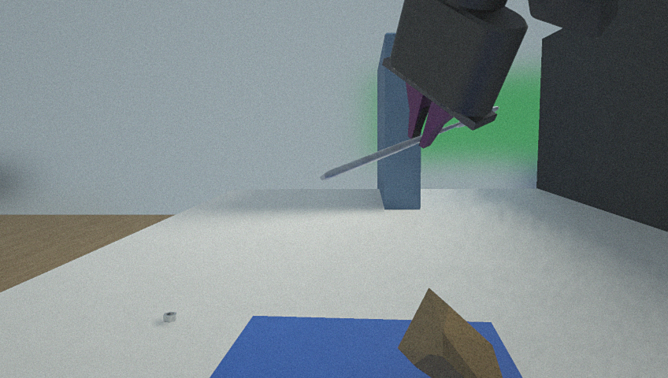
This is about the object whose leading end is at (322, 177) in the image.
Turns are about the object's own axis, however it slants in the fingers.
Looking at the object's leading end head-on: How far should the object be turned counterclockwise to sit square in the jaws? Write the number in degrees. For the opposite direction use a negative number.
31
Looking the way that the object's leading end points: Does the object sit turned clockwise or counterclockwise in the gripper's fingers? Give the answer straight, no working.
counterclockwise
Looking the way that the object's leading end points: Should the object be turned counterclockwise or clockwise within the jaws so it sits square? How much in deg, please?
31° clockwise
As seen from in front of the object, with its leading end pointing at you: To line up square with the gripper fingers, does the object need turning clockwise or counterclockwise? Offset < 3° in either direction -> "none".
counterclockwise
